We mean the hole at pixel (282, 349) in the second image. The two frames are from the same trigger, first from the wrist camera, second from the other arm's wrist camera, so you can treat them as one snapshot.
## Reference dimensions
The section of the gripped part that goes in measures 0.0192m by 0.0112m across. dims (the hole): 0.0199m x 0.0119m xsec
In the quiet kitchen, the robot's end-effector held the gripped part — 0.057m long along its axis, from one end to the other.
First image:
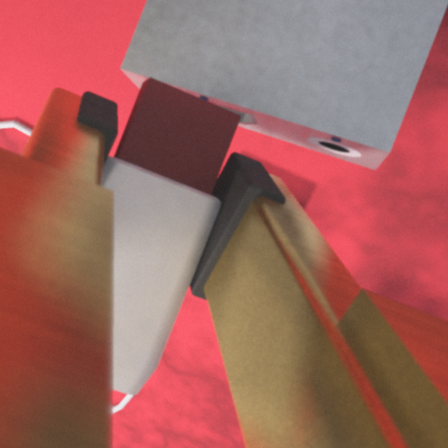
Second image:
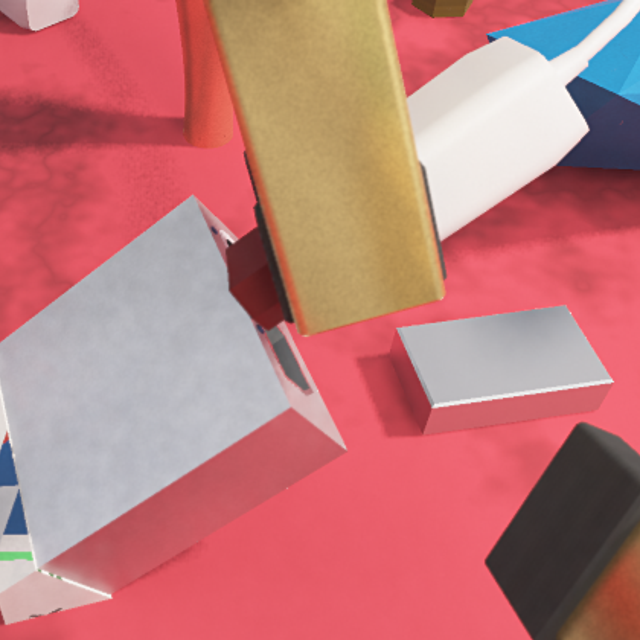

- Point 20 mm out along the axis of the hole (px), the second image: (371, 289)
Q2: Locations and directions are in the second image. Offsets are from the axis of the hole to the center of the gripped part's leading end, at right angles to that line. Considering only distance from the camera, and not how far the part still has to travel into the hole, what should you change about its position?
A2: Move it farther from the camera
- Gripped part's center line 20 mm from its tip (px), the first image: (151, 193)
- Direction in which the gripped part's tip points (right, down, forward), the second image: [-0.77, 0.54, 0.34]
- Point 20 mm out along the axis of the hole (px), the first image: (178, 188)
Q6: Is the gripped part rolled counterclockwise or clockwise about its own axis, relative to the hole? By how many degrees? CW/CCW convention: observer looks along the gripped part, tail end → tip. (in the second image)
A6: 27.8 deg clockwise
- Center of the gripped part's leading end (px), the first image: (188, 99)
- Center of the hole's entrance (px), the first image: (210, 107)
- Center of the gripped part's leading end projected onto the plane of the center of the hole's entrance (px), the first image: (195, 82)
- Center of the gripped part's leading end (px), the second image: (245, 292)
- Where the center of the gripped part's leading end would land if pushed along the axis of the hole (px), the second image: (229, 304)
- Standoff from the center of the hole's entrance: 4 mm
